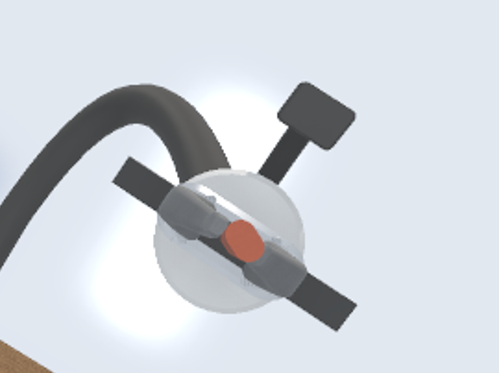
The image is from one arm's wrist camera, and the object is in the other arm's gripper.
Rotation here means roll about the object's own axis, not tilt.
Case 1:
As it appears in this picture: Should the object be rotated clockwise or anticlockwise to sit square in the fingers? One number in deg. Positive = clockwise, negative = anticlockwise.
-23
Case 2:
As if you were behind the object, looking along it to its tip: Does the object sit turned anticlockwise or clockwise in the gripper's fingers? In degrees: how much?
anticlockwise, 23°
